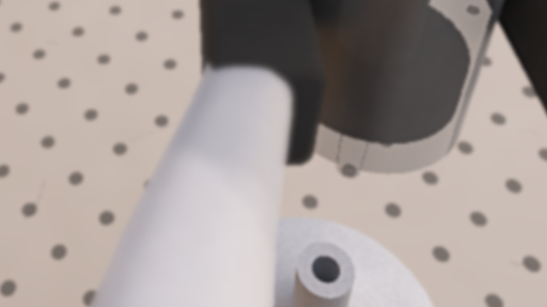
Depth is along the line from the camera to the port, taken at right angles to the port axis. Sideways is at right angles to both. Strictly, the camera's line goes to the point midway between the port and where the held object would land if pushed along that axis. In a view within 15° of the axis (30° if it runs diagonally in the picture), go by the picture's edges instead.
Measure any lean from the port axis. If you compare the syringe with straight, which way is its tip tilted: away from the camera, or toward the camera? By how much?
Toward the camera, 9 degrees
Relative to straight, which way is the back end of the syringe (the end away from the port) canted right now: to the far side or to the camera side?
Far side
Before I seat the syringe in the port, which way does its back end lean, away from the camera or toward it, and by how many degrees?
Away from the camera, by 9 degrees.
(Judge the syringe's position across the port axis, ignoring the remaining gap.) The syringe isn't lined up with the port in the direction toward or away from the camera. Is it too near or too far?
Too far
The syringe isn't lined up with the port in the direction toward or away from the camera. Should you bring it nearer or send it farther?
Nearer
